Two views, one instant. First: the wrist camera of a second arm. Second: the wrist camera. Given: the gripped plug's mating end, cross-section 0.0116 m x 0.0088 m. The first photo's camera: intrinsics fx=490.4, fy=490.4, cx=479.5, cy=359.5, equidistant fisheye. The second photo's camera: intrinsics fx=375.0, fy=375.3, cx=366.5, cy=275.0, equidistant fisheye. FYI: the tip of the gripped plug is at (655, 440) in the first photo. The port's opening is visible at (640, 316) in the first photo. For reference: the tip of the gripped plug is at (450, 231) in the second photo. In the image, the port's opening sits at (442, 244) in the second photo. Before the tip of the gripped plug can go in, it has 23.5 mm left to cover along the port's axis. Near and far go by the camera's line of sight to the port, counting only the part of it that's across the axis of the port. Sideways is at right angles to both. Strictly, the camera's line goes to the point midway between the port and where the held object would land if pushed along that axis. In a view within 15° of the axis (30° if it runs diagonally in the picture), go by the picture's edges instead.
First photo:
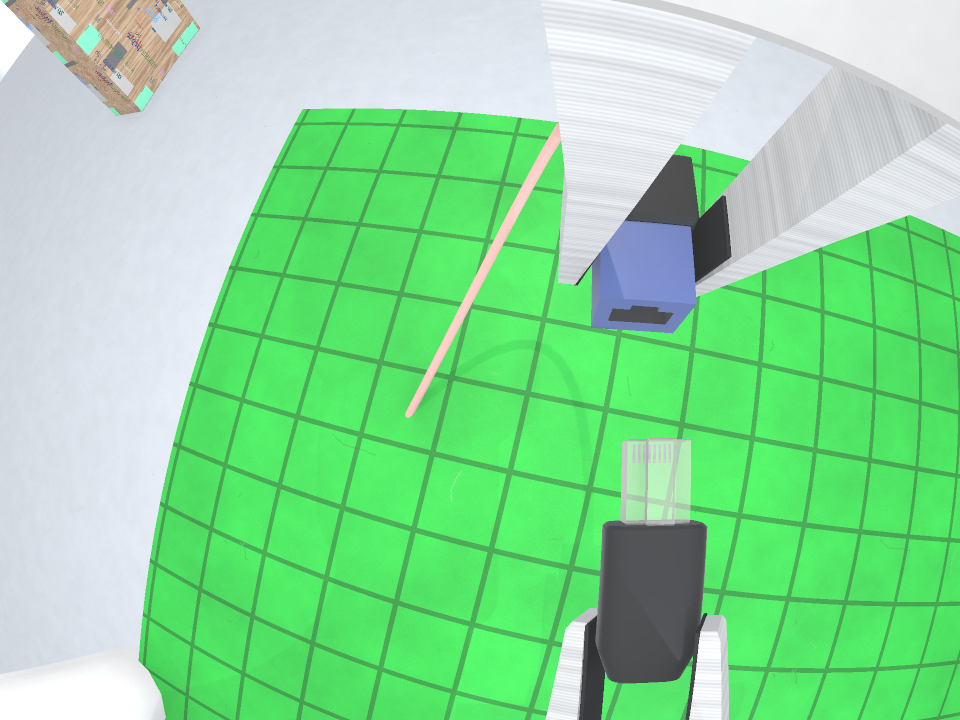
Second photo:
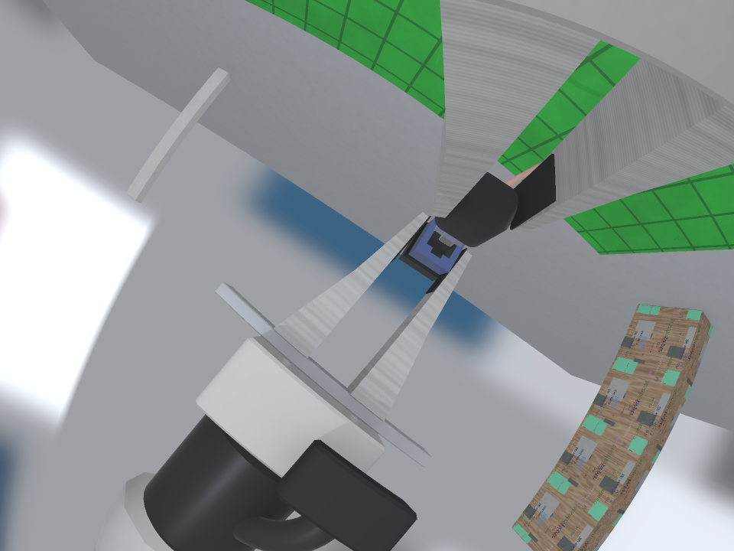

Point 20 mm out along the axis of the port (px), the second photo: (455, 236)
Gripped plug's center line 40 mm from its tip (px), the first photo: (644, 653)

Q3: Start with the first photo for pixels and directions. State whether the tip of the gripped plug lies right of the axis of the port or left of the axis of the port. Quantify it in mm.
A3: Right, 3.3 mm
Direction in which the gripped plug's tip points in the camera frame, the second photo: [-0.04, 0.11, 0.99]
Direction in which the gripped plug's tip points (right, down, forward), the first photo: [0.04, -0.97, 0.23]
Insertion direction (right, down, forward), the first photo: [0.09, -0.97, 0.24]

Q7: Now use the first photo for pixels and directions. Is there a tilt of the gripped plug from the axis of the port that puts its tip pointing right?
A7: No
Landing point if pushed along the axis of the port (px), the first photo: (657, 317)
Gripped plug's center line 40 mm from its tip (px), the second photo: (487, 199)

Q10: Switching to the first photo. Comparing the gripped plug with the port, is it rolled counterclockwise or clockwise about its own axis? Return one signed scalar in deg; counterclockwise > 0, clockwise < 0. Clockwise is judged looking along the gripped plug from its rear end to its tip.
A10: 1

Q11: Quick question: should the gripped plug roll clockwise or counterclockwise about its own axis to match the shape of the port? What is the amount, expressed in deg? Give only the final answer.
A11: Clockwise, 1 degree
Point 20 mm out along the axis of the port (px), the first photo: (638, 420)
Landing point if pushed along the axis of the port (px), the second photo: (435, 241)

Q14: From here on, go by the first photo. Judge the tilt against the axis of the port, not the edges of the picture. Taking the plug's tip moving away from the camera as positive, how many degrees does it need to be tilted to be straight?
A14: 2°

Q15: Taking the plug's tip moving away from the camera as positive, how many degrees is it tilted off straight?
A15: -2°

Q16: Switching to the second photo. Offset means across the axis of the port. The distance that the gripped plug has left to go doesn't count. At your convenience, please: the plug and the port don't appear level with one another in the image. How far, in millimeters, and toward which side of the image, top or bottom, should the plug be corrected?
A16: Toward the bottom, 2.8 mm

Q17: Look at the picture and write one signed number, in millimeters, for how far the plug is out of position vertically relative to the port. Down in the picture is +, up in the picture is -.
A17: -2.8 mm

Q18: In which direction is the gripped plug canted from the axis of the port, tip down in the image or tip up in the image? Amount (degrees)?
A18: Down, 3 degrees

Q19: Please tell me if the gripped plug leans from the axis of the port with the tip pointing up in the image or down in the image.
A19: Down

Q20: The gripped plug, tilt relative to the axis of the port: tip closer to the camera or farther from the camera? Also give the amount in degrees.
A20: 0 degrees
